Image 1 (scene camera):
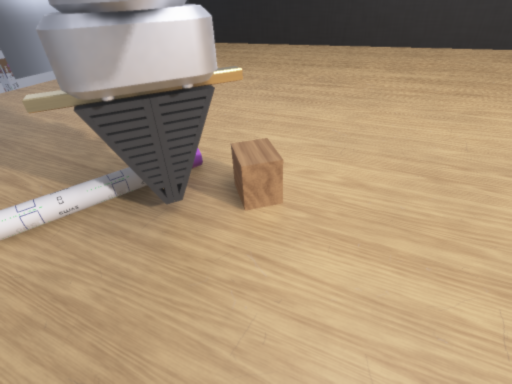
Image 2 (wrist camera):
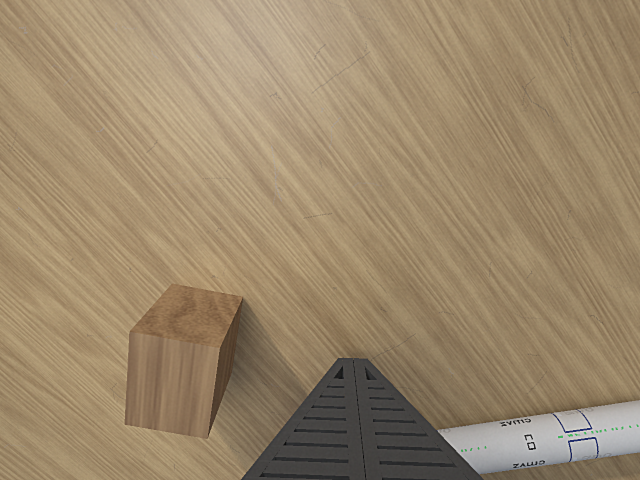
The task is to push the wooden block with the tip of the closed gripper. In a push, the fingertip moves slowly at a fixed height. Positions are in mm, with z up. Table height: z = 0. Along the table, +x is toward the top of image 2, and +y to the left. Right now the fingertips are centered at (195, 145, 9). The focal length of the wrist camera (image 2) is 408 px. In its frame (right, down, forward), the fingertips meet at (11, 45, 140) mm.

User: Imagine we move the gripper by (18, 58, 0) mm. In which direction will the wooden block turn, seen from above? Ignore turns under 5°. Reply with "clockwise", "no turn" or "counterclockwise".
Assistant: counterclockwise

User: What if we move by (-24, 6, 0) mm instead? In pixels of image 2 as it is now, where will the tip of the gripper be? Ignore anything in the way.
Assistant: (333, 427)
